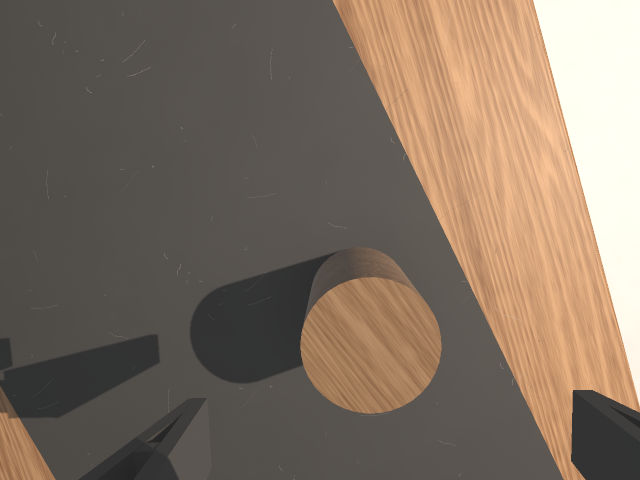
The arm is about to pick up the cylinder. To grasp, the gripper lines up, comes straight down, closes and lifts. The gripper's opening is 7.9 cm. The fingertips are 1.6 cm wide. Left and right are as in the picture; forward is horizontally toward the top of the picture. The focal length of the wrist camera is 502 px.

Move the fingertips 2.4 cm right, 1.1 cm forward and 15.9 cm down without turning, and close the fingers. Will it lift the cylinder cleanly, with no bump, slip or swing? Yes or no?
No

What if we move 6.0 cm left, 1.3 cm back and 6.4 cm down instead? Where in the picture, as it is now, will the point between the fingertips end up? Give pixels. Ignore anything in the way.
(196, 371)

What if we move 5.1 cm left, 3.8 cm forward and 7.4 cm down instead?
(225, 226)

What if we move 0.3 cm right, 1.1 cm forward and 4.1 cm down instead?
(384, 326)

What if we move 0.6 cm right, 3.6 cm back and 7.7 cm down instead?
(381, 419)

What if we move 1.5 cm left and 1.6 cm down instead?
(323, 397)

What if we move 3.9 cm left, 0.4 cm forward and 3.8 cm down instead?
(242, 352)

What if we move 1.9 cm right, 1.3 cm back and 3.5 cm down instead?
(440, 414)
